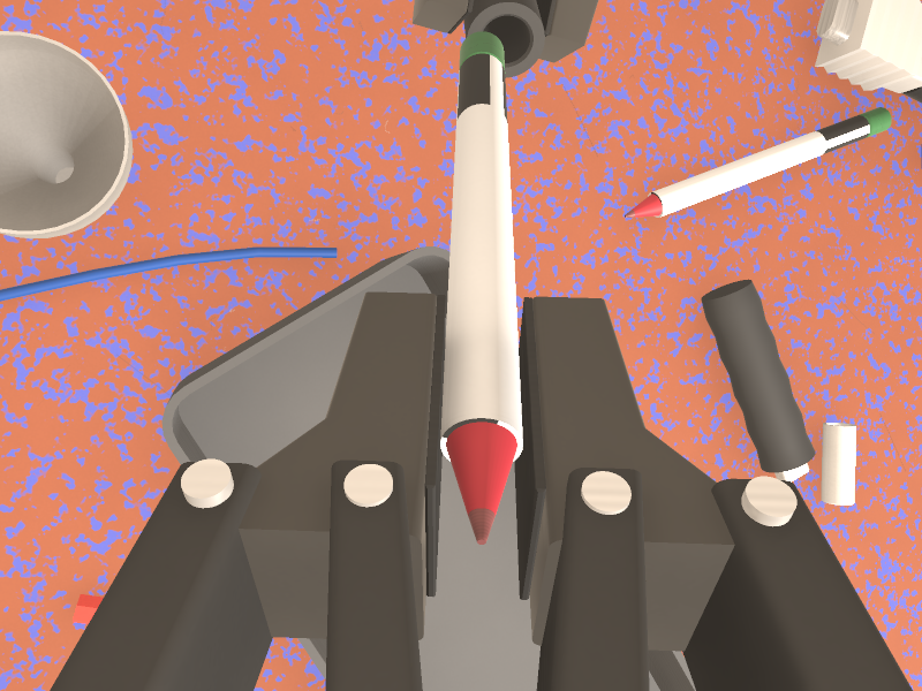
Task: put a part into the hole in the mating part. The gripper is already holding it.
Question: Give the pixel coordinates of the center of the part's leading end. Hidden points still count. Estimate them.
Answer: (481,51)
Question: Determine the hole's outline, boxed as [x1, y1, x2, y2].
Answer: [481, 17, 530, 64]
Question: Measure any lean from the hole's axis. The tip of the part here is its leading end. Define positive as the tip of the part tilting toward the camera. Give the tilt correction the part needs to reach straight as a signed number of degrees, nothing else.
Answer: 4
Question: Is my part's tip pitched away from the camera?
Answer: Yes.
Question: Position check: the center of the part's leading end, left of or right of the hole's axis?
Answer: left
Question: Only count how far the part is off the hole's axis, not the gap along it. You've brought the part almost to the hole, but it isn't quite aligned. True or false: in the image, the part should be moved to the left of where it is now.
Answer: False
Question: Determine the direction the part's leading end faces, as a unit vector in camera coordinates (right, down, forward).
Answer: [0.03, -0.68, 0.73]
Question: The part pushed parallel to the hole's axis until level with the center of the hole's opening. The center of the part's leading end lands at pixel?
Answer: (480,42)
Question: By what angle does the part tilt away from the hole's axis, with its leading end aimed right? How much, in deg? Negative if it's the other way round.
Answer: 3
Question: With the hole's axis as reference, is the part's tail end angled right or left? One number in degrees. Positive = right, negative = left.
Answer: -3
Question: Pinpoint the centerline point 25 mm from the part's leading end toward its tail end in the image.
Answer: (481,104)
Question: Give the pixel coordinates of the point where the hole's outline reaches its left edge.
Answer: (481,46)
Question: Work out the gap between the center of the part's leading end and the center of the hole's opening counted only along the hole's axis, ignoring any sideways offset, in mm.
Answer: 5
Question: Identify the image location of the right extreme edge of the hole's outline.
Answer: (530,36)
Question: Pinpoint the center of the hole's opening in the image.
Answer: (505,41)
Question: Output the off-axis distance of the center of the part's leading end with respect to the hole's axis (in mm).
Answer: 6
